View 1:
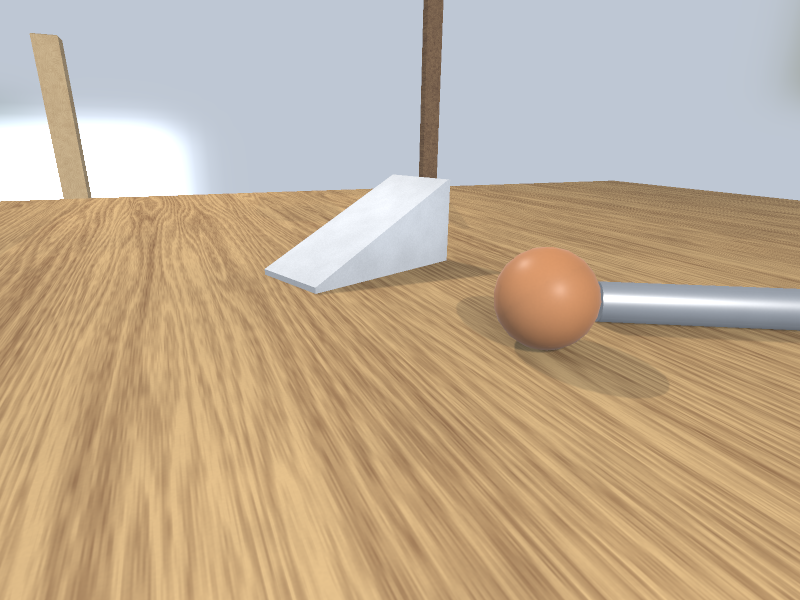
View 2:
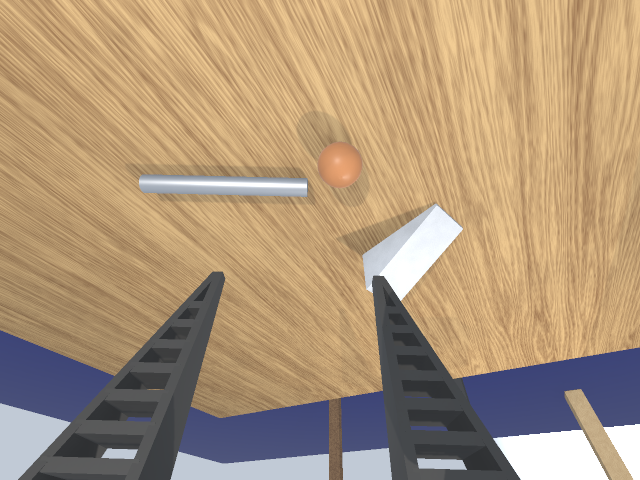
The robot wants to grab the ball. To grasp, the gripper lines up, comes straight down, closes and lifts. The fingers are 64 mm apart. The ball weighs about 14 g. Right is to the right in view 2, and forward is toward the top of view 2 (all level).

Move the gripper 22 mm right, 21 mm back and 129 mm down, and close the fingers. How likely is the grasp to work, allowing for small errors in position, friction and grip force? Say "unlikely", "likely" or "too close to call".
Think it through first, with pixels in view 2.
Open fingertips: [299, 166] and [379, 168]
Their height above the table: 19 mm
Way in: clear.
The fingers overlap it by 16 mm from their tips.
Width at the pads: 35 mm
Once gripped, the pads press on it about 10° from head-on.
Weight: about 14 g
Center of mass: [339, 165], 1 mm horizontally from the middle of where it's gripped
The pads can hold that.
Answer: likely
